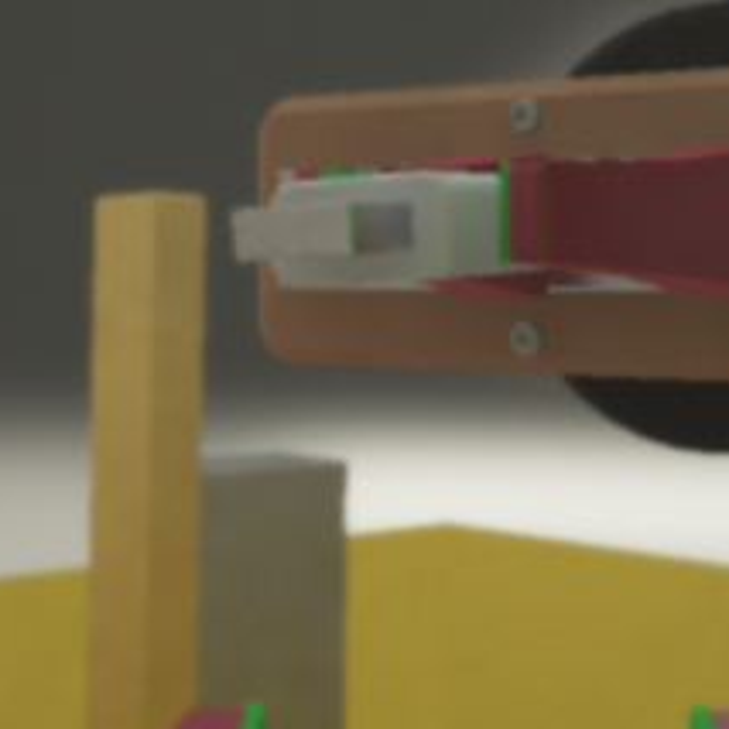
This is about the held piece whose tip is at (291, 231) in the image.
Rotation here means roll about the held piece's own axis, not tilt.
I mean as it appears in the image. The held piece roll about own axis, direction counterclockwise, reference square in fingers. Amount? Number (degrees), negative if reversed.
3
